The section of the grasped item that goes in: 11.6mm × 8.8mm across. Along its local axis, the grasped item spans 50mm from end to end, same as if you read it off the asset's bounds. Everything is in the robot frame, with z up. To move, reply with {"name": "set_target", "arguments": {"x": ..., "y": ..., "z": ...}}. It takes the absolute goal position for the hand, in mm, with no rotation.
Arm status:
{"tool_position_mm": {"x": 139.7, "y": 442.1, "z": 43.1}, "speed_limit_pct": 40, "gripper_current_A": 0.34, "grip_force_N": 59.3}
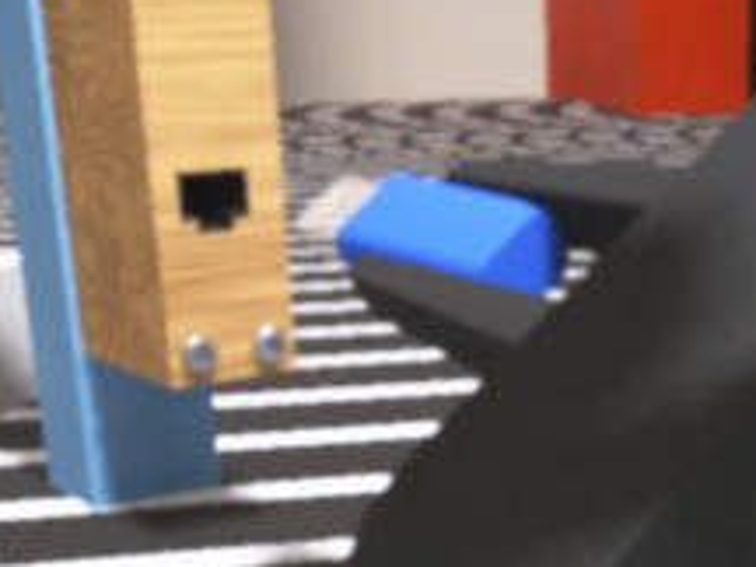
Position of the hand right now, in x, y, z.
{"x": 139.7, "y": 442.1, "z": 43.1}
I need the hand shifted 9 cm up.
{"name": "set_target", "arguments": {"x": 139.7, "y": 442.1, "z": 133.1}}
